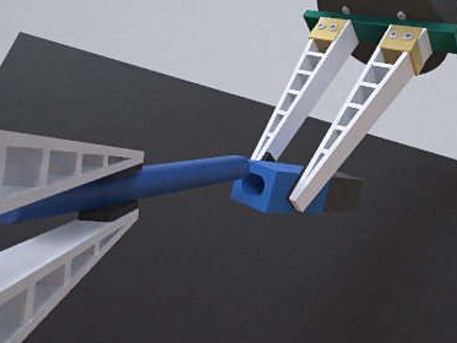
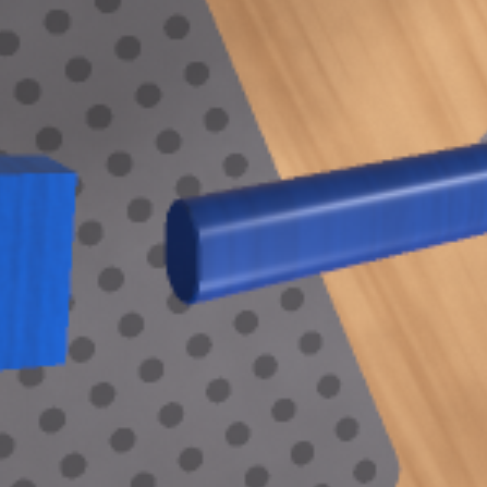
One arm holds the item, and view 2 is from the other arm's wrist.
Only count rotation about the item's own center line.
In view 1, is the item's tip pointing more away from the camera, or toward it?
away
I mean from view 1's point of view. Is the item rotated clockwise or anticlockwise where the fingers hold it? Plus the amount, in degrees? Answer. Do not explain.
0°
